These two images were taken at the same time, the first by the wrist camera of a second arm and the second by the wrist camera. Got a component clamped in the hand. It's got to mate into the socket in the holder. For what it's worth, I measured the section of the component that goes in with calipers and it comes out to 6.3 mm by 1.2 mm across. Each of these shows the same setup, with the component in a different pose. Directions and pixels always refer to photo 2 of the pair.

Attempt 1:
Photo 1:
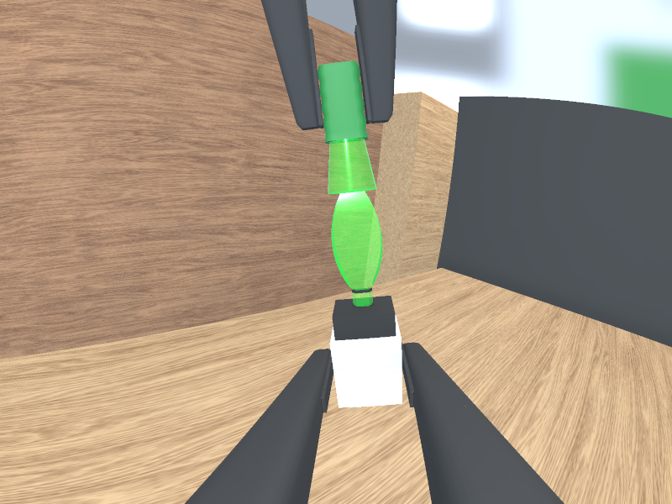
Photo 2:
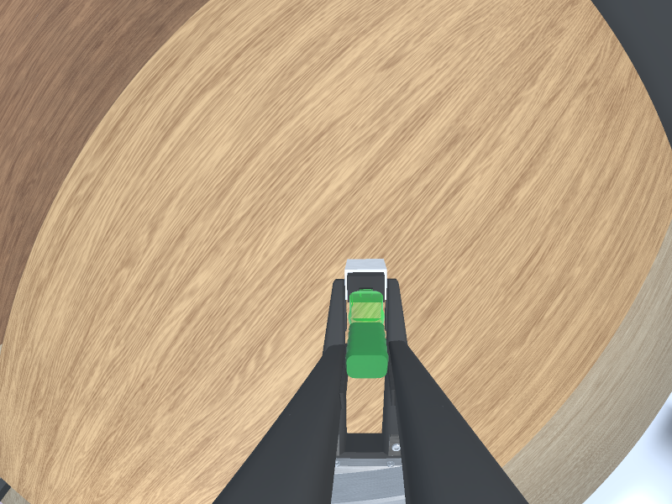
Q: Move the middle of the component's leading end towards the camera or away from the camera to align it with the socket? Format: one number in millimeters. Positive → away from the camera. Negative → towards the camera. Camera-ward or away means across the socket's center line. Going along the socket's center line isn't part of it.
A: 0
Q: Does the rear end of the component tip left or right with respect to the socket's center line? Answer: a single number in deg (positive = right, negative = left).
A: 0
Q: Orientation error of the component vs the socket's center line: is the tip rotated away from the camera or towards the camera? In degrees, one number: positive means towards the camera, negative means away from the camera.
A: 0
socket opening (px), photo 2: (365, 289)
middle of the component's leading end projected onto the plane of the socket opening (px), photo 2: (365, 290)

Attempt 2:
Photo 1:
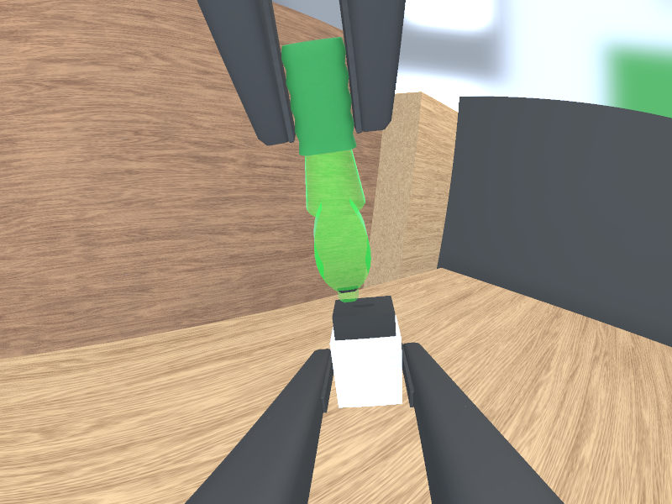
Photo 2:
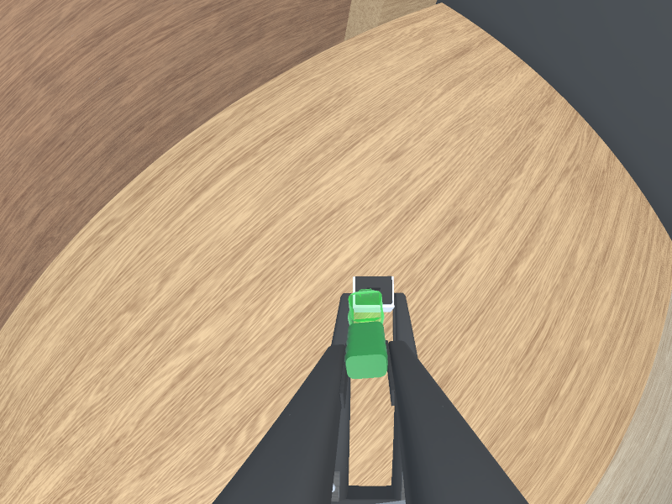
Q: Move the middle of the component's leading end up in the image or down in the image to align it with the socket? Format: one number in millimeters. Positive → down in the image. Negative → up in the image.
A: -1
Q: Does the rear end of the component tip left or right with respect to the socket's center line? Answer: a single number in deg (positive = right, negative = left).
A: 0
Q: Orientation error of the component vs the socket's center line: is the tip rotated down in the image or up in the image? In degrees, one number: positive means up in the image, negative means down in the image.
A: 27
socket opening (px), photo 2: (373, 289)
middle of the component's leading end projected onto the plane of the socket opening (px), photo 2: (365, 290)

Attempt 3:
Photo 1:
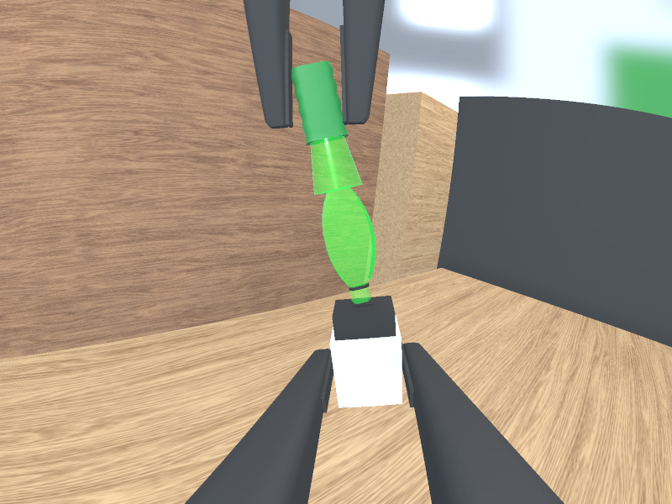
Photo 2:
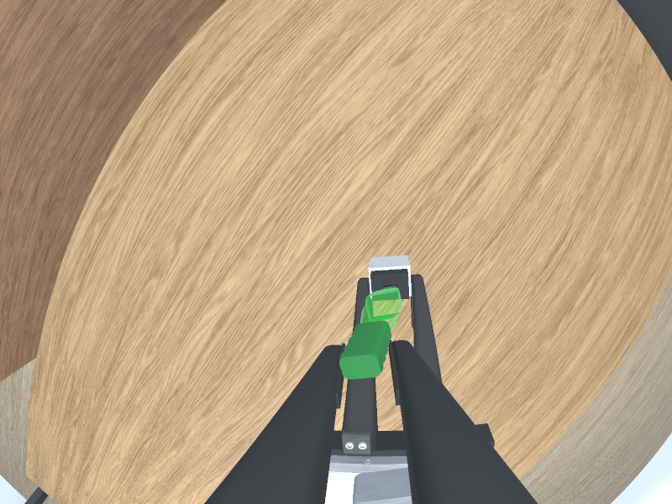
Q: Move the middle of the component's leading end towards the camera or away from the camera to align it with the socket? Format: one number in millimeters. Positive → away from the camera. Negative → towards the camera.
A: 0
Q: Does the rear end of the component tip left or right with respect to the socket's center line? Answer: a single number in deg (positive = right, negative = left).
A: -6
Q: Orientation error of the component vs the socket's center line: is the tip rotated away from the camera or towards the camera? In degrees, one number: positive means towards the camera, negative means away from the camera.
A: 1
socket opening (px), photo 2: (390, 287)
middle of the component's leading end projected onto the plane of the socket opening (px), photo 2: (389, 287)

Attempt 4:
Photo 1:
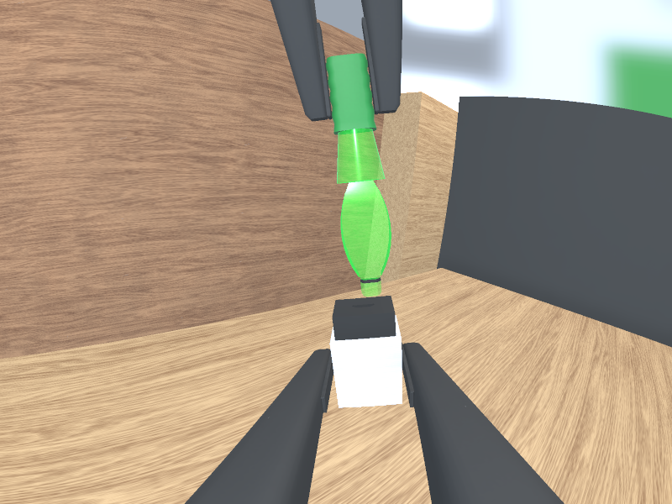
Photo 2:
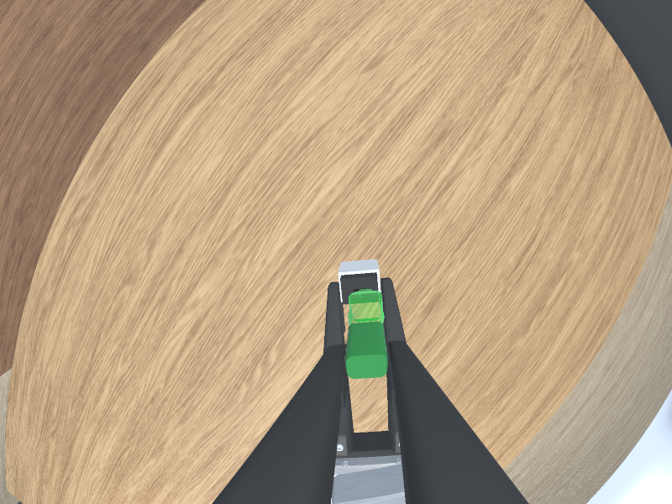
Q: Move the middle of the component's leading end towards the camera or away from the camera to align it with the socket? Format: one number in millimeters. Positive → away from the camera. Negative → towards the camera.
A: 1
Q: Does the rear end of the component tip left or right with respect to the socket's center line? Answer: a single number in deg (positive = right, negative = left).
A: 0
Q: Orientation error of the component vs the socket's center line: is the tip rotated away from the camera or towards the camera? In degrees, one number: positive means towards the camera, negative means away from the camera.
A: 0
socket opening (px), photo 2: (359, 290)
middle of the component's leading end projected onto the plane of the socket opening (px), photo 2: (365, 288)
